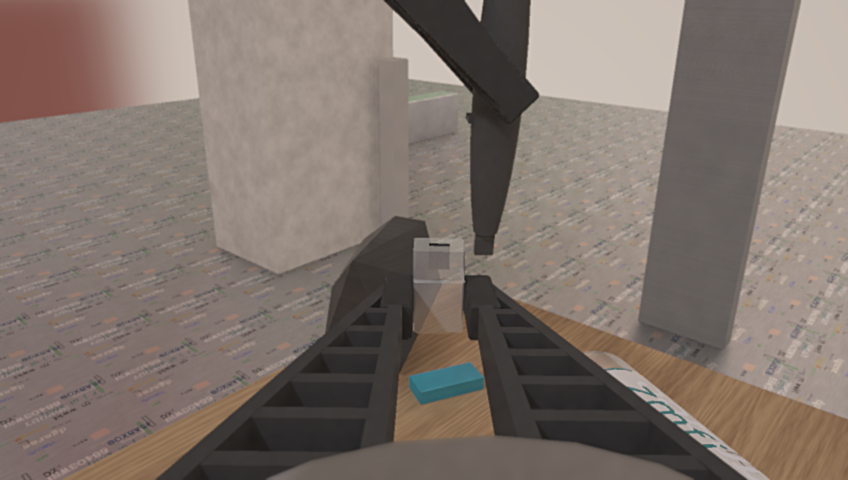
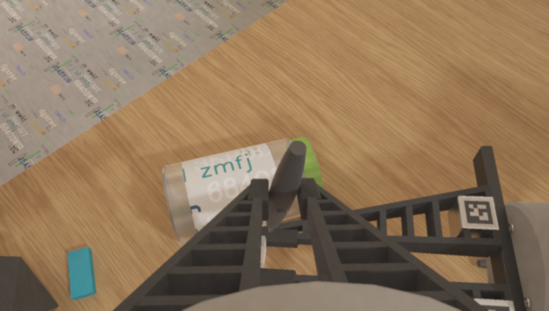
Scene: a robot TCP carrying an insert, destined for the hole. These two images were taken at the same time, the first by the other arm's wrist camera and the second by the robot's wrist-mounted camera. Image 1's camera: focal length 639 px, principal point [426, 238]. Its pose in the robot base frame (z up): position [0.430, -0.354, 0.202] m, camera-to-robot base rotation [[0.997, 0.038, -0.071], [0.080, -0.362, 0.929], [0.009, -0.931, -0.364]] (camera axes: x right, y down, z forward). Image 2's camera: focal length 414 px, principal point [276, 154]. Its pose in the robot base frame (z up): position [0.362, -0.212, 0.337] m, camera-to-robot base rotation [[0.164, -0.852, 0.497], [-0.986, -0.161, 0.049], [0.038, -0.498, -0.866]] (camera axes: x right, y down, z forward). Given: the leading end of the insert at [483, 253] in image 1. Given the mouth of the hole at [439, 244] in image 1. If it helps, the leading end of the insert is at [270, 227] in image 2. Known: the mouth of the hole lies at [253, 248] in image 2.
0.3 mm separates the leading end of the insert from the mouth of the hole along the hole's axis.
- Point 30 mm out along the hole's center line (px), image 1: [441, 130]
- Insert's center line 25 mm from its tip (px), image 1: [491, 159]
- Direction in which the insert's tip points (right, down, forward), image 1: [-0.04, 0.89, 0.45]
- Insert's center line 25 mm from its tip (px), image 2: [277, 207]
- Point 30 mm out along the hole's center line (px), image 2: [251, 226]
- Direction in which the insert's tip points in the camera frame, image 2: [-0.14, 0.52, 0.85]
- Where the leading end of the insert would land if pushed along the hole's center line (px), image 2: [270, 228]
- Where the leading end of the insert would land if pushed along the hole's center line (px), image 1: [483, 254]
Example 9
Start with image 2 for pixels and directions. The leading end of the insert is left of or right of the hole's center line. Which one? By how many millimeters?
Right, 8.6 mm
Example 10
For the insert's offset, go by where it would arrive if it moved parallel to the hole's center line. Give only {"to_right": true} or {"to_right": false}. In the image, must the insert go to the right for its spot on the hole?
{"to_right": false}
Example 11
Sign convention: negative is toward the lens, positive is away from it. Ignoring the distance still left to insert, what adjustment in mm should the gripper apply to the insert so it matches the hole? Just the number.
-9.6
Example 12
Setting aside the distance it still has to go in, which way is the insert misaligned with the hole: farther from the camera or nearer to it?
Farther
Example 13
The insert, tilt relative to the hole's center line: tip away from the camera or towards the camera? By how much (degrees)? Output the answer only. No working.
Towards, 1°
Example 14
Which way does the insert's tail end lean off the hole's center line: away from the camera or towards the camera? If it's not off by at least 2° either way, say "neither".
neither
